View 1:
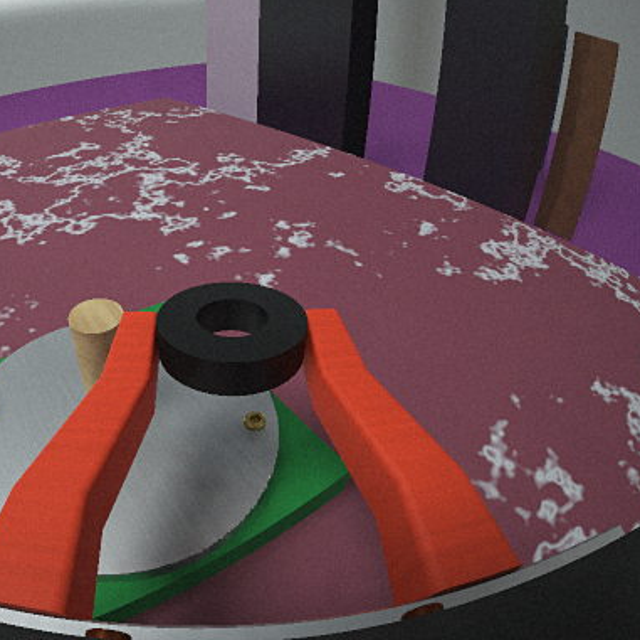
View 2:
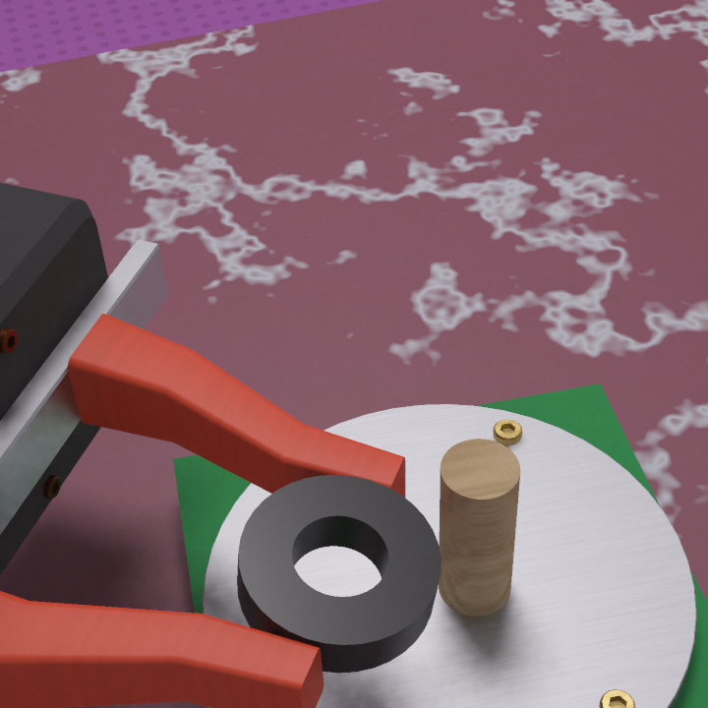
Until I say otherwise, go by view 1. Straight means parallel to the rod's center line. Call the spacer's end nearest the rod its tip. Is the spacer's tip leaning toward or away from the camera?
It's leaning toward the camera.
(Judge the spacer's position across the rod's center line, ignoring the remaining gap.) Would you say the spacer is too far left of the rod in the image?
No
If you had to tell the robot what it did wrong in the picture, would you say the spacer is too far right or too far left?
I'd say it's too far right.
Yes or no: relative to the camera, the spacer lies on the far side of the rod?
No
